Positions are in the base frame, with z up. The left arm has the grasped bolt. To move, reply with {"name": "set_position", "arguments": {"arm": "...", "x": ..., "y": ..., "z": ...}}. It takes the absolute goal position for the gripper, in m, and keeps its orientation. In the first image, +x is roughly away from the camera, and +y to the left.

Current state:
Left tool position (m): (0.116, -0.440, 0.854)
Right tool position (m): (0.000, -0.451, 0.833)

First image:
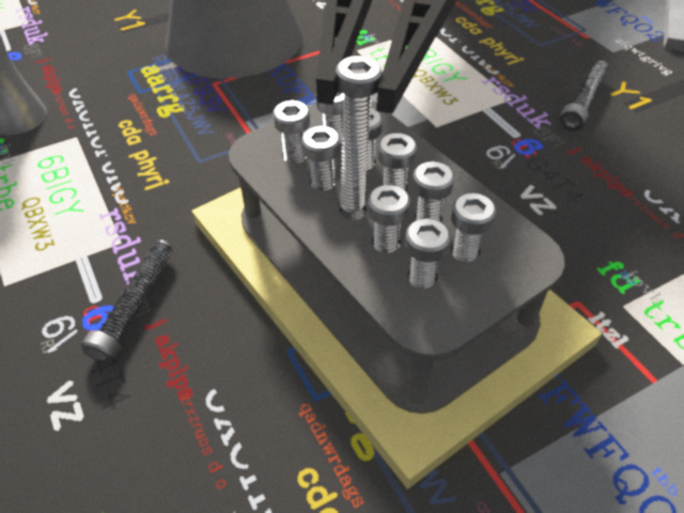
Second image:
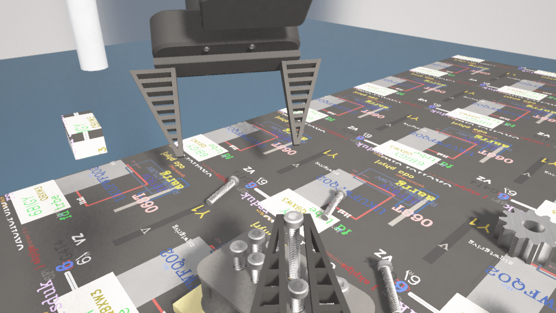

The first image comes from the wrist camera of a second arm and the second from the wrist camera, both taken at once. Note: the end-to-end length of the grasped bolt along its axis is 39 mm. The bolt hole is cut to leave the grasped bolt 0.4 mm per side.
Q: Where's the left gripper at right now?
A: (0.116, -0.440, 0.854)
